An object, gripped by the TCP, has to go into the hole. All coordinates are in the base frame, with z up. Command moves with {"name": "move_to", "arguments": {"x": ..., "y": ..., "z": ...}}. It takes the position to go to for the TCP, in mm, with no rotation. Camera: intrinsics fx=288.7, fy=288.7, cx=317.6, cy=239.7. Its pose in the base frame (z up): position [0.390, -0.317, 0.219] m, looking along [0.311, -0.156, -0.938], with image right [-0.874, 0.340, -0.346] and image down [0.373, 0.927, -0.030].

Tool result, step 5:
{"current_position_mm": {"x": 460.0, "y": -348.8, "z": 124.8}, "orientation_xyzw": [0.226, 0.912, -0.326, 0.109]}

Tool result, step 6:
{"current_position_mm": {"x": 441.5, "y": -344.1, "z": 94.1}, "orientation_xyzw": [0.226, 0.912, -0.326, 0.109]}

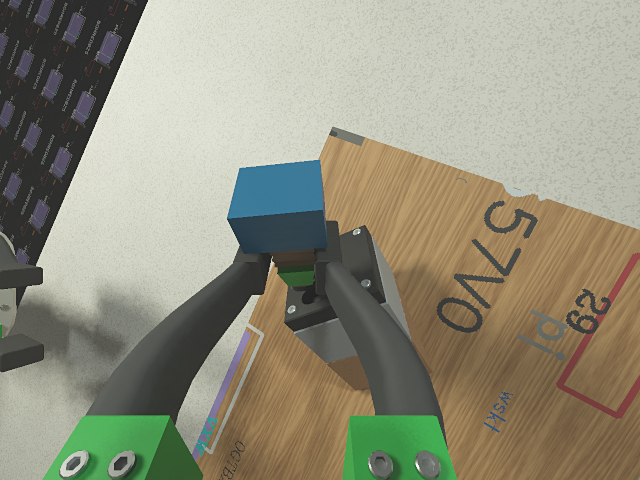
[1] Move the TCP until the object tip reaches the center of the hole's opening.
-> {"name": "move_to", "arguments": {"x": 439.4, "y": -336.4, "z": 91.1}}
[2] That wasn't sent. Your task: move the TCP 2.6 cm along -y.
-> {"name": "move_to", "arguments": {"x": 441.5, "y": -370.1, "z": 94.1}}
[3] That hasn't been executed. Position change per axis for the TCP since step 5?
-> {"x": -18.5, "y": 4.7, "z": -30.7}
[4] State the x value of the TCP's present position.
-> 441.5 mm
